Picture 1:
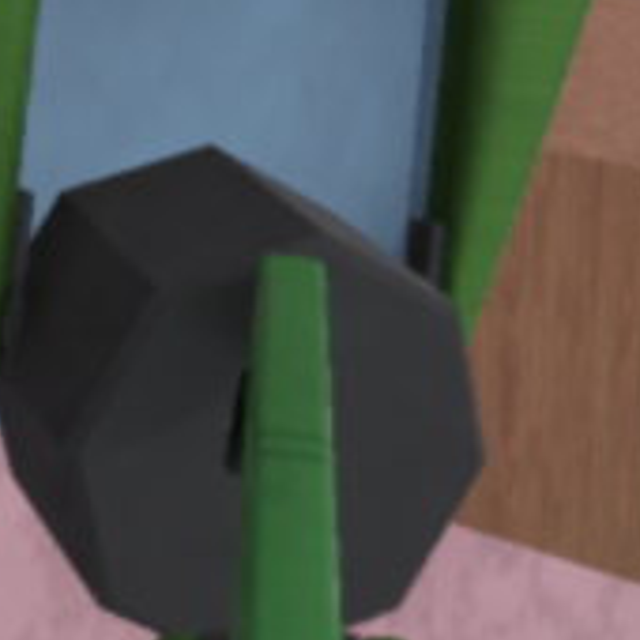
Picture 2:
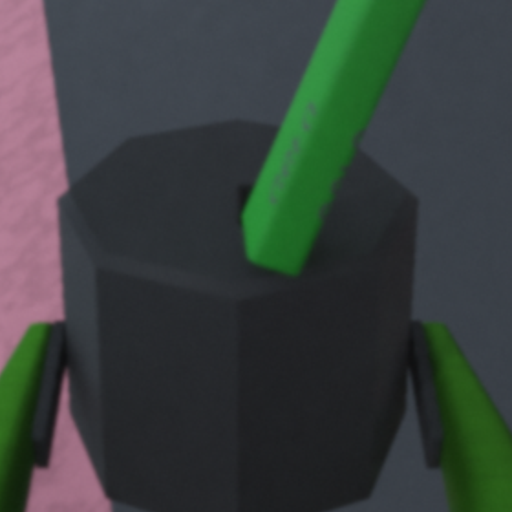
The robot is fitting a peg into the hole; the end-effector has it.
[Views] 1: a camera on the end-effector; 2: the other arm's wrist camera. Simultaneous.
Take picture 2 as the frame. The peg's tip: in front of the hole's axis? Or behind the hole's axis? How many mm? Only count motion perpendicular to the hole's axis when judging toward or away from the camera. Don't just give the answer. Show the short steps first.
Picture 2: tip at (269,243), hole at (265,204)
Picture 1: tip at (286,311), hole at (262,421)
Let g be the gap along the axis, d the offset away from picture 2's camera, and s the offset to the right in picture 2
s ≈ 0.4 mm
In picture 2 it looks -3.5 mm out along the axis: 0.88 g + 0.48 d = -3.5
In picture 1 it looks 7.1 mm across the axis (right is positive): -0.8 d - 0.61 s = 7.1
Solving: g = 1.0 mm, d = -9.2 mm
Answer: in front, 9.2 mm
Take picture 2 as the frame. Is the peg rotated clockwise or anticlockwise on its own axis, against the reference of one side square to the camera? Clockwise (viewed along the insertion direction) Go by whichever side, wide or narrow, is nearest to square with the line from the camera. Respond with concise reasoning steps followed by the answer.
Across its tip, its midline runs from (245,235) to (294,251)
Square to the camera, that would run from (245,231) to (294,255)
So it's rolled about 17° anticlockwise
Answer: anticlockwise
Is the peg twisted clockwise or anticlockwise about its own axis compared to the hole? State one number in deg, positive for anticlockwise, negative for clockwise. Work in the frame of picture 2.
3
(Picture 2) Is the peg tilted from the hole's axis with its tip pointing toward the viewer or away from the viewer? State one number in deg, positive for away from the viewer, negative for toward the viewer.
-2
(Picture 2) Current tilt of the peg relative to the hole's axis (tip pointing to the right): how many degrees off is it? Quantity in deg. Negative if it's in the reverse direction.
-22
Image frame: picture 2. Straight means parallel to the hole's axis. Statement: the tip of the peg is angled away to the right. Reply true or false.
false
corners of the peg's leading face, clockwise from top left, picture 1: (262,252), (325,260), (310,370), (247,362)
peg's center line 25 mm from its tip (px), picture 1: (285,430)
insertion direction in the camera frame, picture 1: [-0.37, -0.21, 0.90]
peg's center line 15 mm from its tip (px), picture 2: (335,98)
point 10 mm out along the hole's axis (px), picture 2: (266,110)
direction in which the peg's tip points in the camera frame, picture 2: [-0.37, 0.89, 0.28]
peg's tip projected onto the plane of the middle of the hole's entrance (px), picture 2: (269,253)
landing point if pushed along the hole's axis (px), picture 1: (281,307)
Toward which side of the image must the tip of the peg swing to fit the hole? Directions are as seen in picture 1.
Left
